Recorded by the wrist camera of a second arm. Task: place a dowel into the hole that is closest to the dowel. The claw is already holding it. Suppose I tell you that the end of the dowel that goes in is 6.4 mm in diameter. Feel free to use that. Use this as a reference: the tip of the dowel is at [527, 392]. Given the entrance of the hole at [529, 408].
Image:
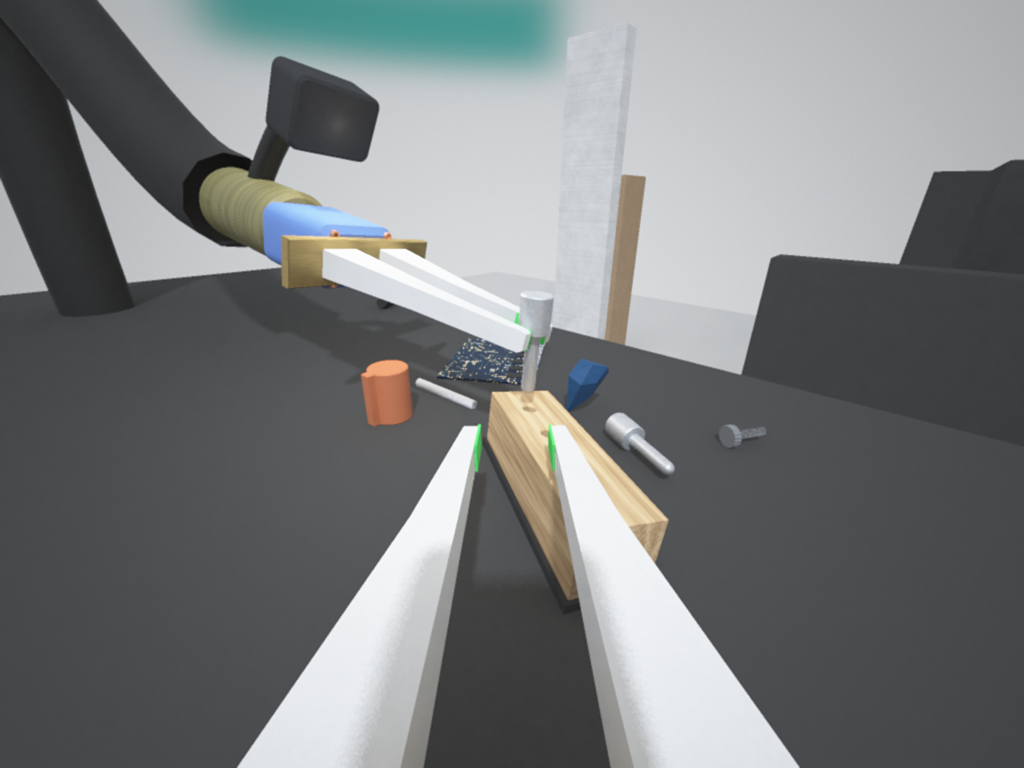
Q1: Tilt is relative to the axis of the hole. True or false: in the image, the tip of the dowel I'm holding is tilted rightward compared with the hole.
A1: True
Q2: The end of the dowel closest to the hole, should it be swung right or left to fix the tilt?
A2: It should be swung left.
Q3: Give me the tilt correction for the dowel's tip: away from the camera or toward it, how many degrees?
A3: Toward the camera, 3°
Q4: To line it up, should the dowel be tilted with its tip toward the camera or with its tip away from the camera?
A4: Tilt it 3° with its tip toward the camera.
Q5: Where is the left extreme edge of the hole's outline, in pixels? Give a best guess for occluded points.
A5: [523, 407]
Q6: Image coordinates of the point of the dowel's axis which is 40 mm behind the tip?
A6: [536, 309]
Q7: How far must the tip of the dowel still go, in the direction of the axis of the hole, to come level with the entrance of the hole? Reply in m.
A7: 0.0074 m
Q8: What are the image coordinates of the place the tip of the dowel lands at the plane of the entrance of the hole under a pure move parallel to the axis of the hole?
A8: [525, 407]
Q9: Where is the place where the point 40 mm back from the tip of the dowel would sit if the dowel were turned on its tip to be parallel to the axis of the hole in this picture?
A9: [539, 308]
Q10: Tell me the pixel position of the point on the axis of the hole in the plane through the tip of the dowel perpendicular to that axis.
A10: [532, 394]
